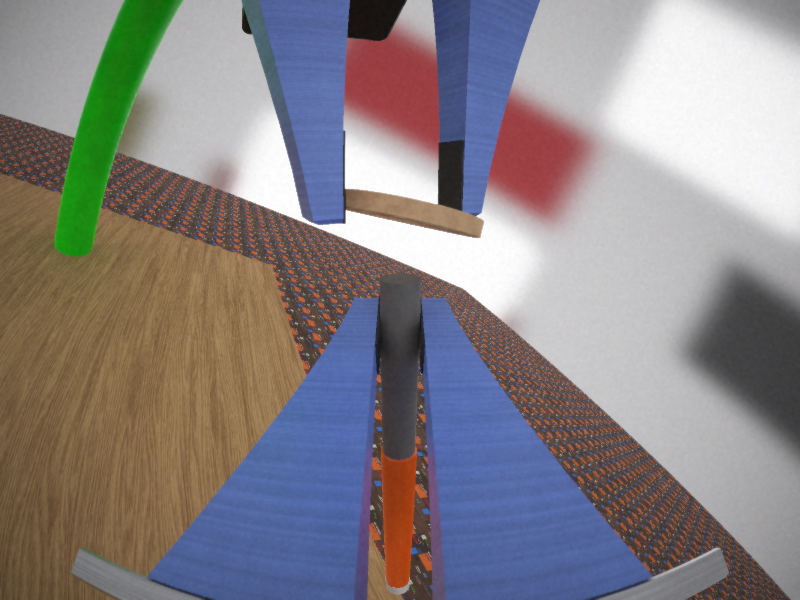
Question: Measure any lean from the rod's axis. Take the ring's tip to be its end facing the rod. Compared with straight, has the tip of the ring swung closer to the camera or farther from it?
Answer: closer
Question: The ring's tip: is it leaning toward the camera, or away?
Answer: toward
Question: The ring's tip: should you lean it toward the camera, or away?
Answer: away
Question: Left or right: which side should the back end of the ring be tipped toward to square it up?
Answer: Left
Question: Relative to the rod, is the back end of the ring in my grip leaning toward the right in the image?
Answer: Yes
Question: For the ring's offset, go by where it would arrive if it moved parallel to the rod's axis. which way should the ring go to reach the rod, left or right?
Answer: left
